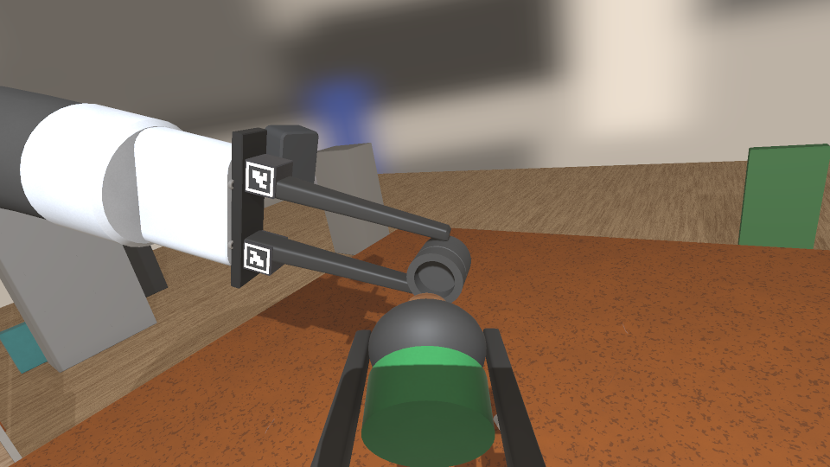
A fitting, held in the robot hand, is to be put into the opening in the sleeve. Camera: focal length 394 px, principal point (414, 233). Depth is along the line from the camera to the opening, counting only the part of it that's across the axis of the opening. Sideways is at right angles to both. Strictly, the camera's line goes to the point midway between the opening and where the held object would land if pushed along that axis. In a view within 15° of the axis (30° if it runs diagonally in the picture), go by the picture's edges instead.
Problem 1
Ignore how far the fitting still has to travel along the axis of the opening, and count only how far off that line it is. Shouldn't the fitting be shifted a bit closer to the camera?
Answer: Yes
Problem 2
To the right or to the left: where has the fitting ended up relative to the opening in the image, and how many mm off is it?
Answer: To the right, 3 mm
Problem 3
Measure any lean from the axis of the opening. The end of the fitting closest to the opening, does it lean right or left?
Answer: It leans left.
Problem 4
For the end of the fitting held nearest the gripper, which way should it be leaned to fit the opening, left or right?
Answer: left
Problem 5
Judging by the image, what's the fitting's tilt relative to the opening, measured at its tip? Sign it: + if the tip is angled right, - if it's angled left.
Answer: -19°
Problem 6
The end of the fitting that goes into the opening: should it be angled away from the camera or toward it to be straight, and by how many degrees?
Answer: Away from the camera, 9°
